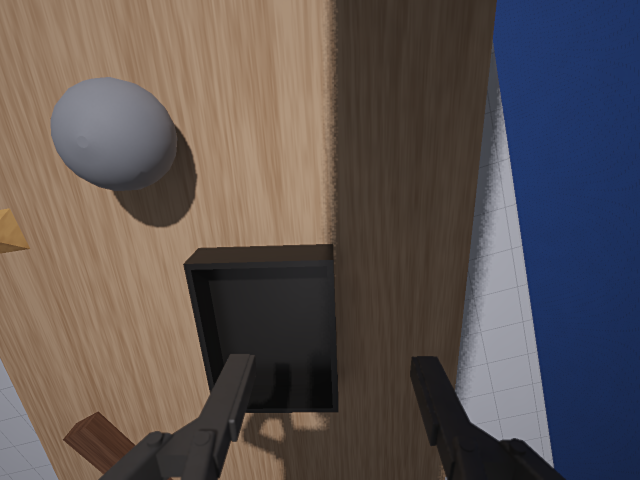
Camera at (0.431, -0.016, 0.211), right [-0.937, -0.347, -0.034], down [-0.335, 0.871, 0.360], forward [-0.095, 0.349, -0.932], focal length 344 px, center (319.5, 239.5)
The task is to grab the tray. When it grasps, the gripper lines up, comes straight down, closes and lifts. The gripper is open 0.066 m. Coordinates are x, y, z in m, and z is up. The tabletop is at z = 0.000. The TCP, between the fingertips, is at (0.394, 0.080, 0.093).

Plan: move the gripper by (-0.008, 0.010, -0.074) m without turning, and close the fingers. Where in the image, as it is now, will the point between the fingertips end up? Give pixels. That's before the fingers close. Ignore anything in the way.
(339, 299)

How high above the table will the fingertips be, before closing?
0.019 m

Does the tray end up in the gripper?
Yes

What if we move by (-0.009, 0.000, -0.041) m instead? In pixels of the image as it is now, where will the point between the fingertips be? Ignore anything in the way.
(348, 317)

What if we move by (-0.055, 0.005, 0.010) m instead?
(449, 429)

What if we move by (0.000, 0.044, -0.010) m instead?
(300, 416)

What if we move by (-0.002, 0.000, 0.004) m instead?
(337, 372)

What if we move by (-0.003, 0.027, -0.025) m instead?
(320, 371)

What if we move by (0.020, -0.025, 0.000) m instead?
(308, 302)

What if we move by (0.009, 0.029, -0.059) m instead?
(301, 327)

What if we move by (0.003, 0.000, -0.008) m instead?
(325, 349)
